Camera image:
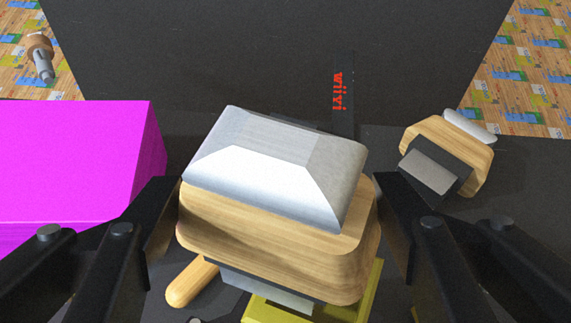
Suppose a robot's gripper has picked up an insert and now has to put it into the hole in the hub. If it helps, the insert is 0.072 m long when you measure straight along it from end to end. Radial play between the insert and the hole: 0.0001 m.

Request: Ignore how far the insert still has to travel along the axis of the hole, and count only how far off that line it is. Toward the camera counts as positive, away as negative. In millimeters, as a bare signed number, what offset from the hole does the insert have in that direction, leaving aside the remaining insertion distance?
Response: -2.7
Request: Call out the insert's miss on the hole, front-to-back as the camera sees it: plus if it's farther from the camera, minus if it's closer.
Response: +2.7 mm
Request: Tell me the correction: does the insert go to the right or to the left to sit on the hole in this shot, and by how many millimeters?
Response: To the right, 14.5 millimeters
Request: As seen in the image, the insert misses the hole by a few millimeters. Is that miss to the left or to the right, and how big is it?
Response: To the left, 14.5 mm
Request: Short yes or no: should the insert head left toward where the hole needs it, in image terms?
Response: No
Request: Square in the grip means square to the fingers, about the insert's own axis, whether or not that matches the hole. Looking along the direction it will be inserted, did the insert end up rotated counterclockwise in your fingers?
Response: No
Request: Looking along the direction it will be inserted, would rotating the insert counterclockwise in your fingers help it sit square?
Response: Yes
